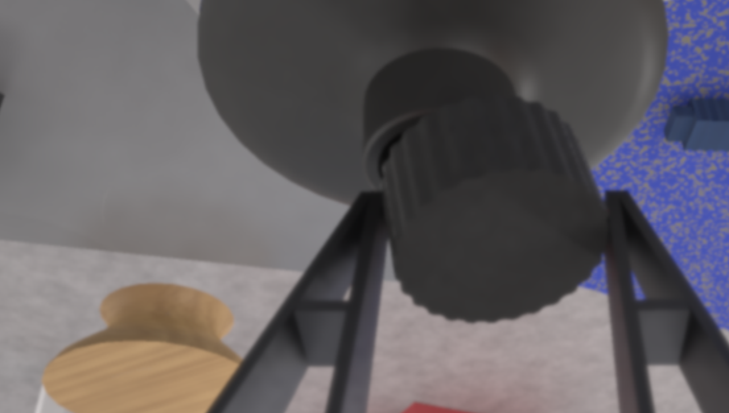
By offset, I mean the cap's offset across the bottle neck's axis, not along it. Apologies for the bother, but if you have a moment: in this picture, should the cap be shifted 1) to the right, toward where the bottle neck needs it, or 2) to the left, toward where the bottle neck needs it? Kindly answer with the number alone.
2
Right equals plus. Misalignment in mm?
5.1 mm
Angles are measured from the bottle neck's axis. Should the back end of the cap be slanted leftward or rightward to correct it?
It should be slanted leftward.
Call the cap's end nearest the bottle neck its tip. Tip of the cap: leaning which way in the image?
Left
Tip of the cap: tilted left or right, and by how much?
Left by 7°
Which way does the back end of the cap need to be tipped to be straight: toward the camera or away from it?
The back end needs to be tipped away from the camera.
